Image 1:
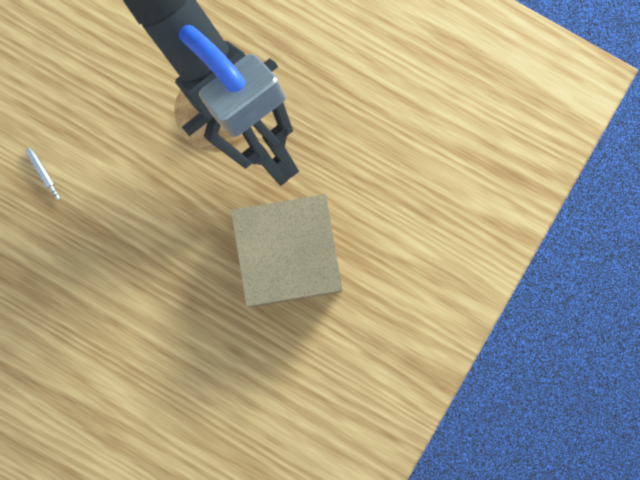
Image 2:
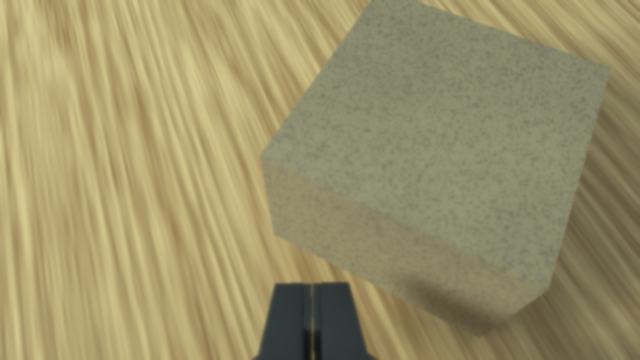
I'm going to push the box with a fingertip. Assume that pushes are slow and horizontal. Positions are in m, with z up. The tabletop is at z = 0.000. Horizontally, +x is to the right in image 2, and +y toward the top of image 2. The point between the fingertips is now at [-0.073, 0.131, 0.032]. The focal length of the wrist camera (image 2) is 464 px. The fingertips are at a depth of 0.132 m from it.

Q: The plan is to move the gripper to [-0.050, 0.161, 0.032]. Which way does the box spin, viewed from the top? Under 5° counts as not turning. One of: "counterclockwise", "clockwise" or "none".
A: none
